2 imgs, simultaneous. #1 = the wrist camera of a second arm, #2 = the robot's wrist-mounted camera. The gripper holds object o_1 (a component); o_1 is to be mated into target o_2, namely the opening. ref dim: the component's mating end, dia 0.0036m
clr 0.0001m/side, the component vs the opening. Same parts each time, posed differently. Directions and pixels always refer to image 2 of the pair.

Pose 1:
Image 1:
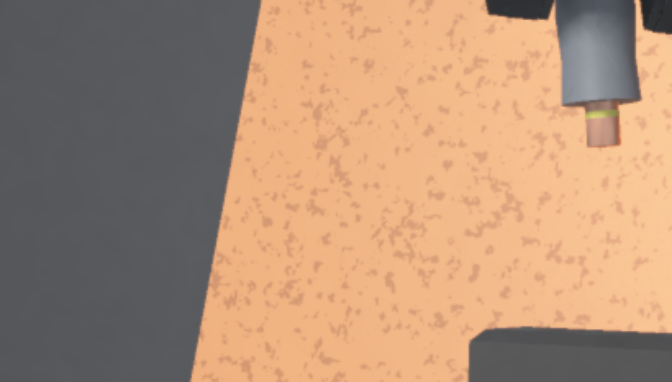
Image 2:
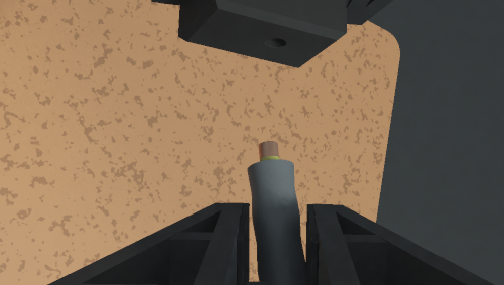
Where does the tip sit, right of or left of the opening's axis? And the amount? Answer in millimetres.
left, 1.1 mm
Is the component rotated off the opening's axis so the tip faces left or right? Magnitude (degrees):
left, 7 deg
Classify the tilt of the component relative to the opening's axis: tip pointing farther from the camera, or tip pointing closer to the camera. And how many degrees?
farther, 2 deg
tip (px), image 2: [268, 144]
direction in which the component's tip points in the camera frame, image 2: [-0.11, -0.95, 0.31]

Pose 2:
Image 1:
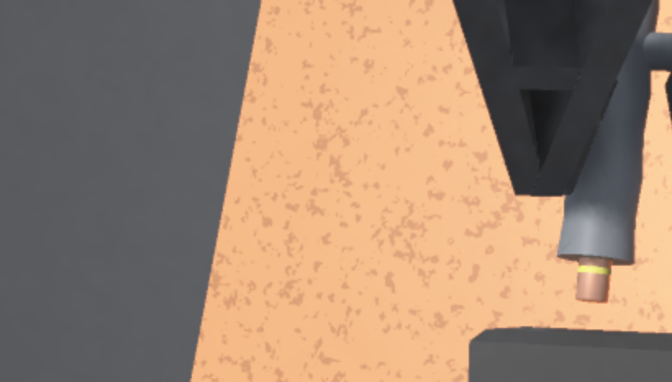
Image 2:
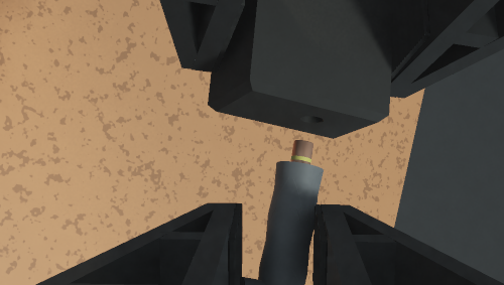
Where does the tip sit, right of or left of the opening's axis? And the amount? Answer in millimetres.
left, 1.1 mm
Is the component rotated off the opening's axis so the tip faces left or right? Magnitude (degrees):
right, 5 deg
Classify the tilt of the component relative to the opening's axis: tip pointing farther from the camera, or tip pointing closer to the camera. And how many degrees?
closer, 4 deg
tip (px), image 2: [303, 142]
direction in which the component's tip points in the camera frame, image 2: [0.16, -0.98, 0.15]

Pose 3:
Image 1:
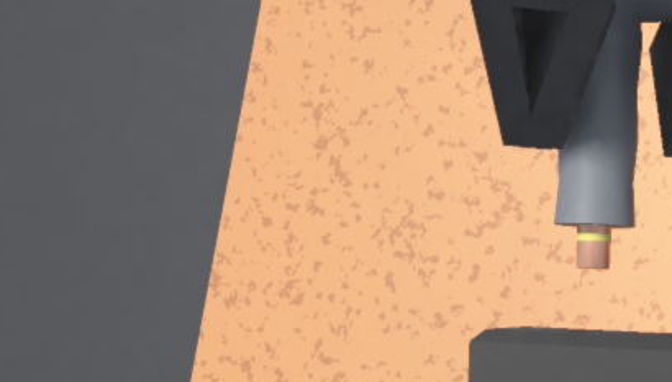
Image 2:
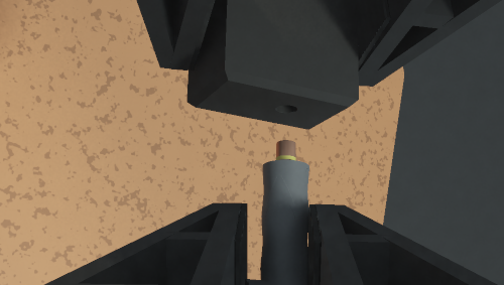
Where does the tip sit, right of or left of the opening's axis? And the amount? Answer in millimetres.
0.0 mm
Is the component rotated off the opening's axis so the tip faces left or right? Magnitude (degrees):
0 deg
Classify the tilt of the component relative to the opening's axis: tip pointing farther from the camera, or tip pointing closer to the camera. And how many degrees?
0 deg
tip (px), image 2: [286, 143]
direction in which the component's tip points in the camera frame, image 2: [0.01, -0.96, 0.27]

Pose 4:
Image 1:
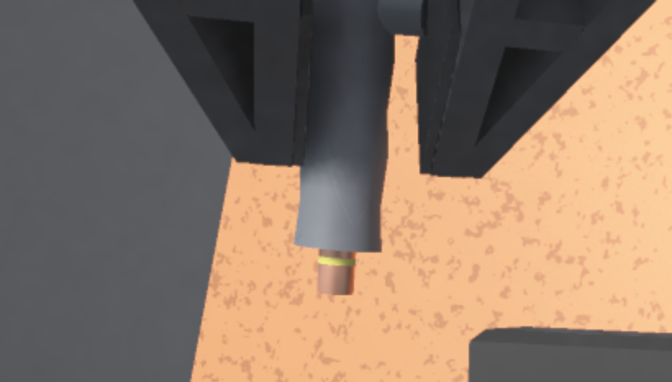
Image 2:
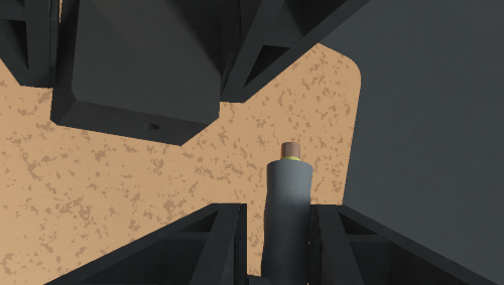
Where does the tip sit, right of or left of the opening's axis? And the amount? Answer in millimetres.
right, 26.3 mm
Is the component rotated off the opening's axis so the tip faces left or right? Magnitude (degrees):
right, 3 deg
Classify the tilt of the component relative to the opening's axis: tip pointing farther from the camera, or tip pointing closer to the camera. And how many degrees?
farther, 5 deg
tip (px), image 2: [290, 145]
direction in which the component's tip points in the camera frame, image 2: [0.05, -0.93, 0.35]

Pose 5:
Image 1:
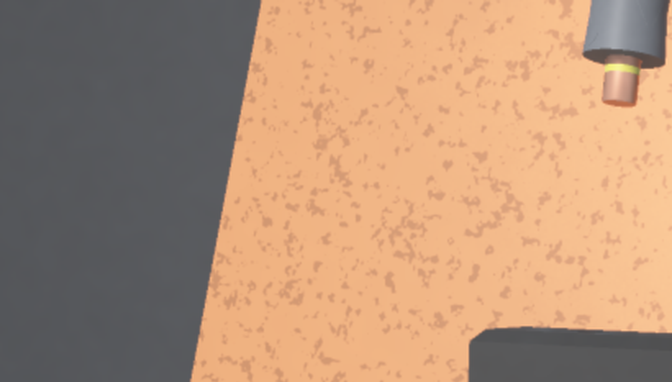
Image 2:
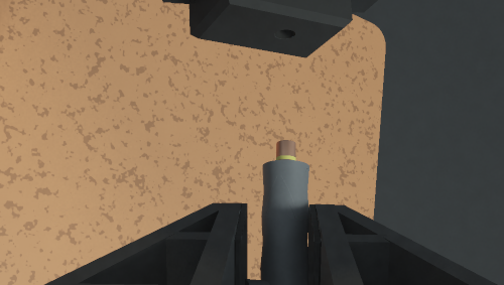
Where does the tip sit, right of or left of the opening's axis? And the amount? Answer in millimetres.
left, 1.1 mm
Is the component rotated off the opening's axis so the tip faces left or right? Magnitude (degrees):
right, 4 deg
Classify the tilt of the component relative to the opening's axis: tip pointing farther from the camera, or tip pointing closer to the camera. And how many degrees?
0 deg
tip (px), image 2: [286, 143]
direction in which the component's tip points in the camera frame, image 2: [0.01, -0.96, 0.27]
